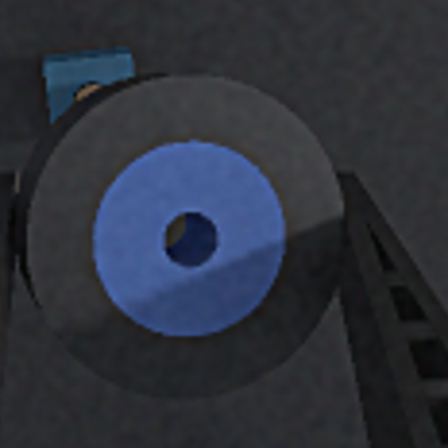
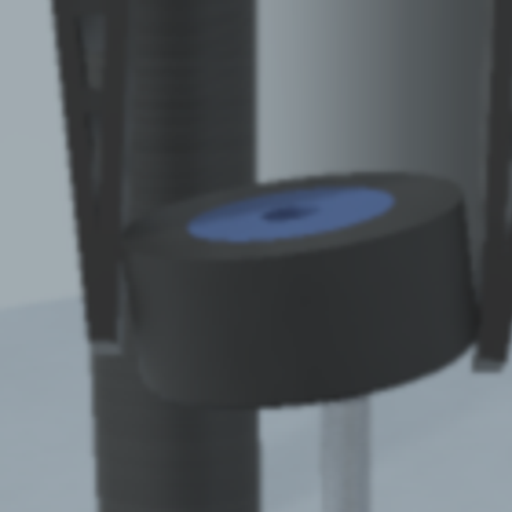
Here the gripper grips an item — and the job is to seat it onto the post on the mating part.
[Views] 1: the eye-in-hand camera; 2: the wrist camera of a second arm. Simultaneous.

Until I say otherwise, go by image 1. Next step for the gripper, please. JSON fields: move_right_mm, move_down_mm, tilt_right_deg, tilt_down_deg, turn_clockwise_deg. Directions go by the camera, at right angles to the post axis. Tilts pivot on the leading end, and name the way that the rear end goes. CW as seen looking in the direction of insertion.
{"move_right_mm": -4.2, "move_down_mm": 3.7, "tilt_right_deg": -7, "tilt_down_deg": 5, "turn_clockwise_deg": 0}
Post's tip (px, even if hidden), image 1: (128, 239)
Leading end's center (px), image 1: (161, 222)
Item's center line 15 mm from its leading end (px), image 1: (185, 236)
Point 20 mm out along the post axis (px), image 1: (137, 272)
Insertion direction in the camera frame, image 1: [-0.05, -0.19, 0.98]
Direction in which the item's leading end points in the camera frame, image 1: [-0.18, -0.11, 0.98]
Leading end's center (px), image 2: (311, 357)
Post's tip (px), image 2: (345, 398)
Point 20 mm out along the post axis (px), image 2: (344, 238)
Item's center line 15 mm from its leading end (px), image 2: (294, 237)
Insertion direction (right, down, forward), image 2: [-0.01, 0.94, 0.35]
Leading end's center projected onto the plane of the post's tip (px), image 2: (312, 404)
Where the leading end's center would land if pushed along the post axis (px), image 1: (157, 214)
